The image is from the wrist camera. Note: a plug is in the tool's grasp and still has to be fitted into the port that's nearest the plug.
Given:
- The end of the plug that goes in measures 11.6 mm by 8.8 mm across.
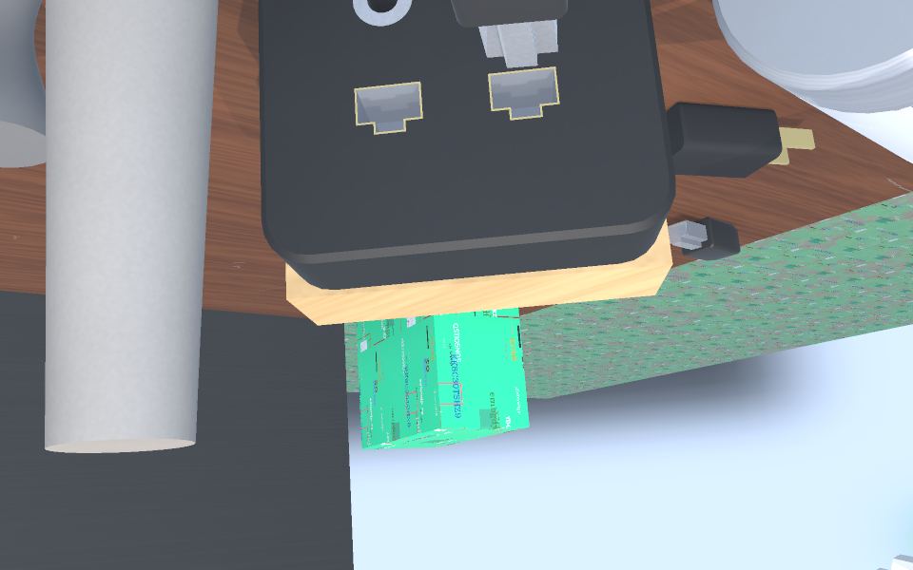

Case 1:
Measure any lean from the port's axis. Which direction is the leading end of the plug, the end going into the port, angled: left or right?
right
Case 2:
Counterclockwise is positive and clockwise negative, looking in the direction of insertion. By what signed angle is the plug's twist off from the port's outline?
-5°
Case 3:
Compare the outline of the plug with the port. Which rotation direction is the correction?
Counterclockwise
